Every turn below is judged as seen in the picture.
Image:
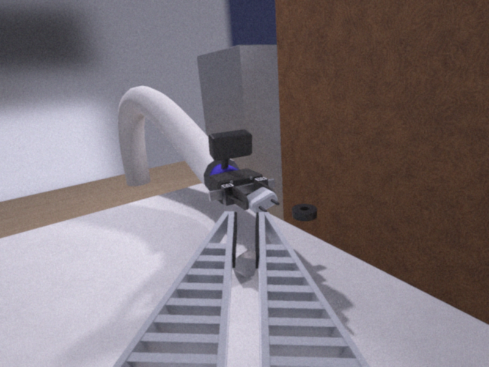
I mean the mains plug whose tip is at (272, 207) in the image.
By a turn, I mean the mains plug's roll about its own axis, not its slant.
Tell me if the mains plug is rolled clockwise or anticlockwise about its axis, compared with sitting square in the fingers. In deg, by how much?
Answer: 18.3° anticlockwise
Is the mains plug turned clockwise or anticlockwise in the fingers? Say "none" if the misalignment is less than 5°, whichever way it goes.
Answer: Anticlockwise
